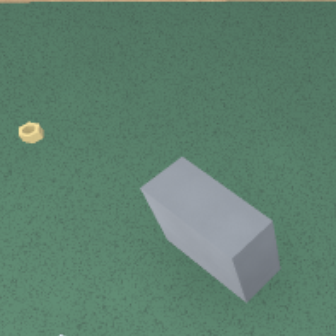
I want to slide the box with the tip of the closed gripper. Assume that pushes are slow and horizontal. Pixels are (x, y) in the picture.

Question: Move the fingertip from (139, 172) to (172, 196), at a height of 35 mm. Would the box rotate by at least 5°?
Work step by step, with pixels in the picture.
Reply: In the picture, it goes mostly right.
The center of mass is at (215, 231). Projected to the push's height, it's at (212, 222).
The push's line passes through the center of mass.
Pushing right, through the center of mass, slides it with almost no turn.
Answer: No.
